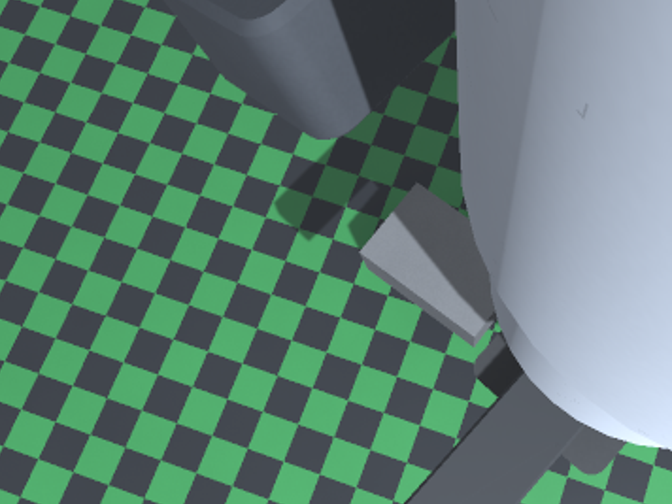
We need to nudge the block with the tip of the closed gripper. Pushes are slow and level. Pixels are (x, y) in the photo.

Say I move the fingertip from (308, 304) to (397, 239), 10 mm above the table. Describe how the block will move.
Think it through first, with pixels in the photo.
In the photo, it goes mostly right.
The center of mass is at (445, 266).
The push's line passes above the center of mass.
Pushing right, above the center of mass, turns it clockwise.
Answer: It slides, and turns clockwise by about 30° (seen from above).
